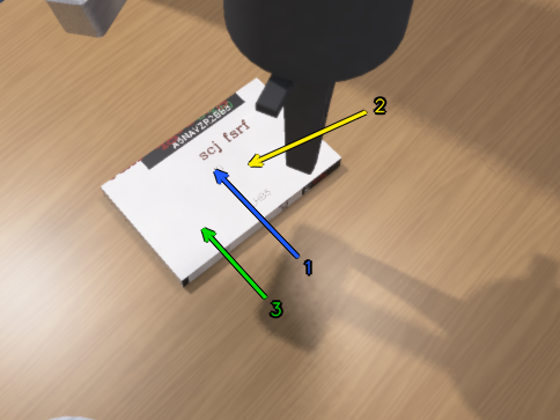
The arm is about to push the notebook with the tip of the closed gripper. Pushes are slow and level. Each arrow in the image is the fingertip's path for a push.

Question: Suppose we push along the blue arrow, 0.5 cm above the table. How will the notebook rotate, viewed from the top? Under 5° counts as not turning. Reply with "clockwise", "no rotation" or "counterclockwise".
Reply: no rotation
